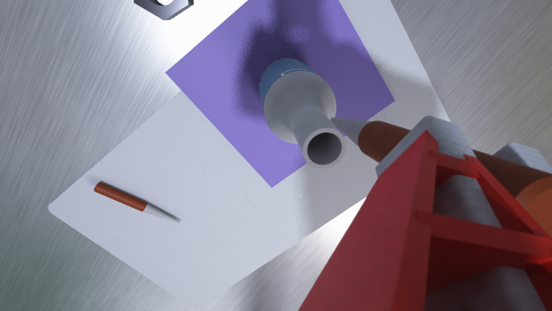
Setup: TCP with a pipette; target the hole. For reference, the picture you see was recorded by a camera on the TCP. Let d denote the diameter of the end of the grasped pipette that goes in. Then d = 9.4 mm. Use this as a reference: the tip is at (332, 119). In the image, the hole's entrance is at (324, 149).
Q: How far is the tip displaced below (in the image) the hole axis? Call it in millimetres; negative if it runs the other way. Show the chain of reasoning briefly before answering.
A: Tip at (332, 119), hole at (324, 149)
Gap along the axis ≈ 16.1 mm
Pushed straight in, it lands at (323, 108)
Its miss has a component of 40.8 px toward the top of the picture
Scale that way ≈ 2.01 px/mm
Offset = 40.8 / 2.01 = 20.3 mm
Answer: -20.3
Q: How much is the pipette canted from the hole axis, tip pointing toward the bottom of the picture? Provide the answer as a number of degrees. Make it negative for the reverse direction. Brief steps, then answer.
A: Tip at (332, 119)
50 mm back along its center line: (394, 147)
If it were straight, that would be at (385, 180)
The difference has a component of 31.7 px toward the top of the picture
At about 3.61 px/mm, that's 31.7 / 3.61 = 8.8 mm
Its tail end leans asin(8.8 / 50) = 10° that way, so its tip points toward the bottom of the picture
Answer: 10
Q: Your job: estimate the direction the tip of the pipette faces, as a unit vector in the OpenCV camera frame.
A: [-0.13, -0.27, 0.95]
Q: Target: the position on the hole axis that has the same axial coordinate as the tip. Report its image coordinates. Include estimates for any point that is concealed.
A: (333, 163)
